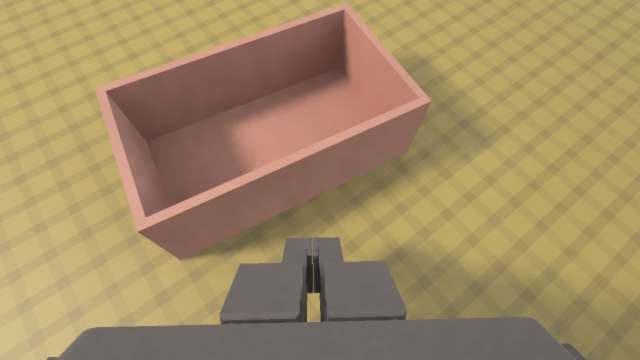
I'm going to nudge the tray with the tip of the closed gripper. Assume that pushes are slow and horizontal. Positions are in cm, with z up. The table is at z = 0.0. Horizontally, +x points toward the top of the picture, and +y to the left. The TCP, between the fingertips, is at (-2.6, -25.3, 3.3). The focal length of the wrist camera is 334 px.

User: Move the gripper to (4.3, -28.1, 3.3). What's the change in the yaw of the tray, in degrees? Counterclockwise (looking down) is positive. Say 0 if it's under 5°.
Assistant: 17

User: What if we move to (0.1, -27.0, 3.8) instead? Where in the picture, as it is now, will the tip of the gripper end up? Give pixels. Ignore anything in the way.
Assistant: (354, 188)

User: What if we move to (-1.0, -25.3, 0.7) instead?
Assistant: (313, 235)
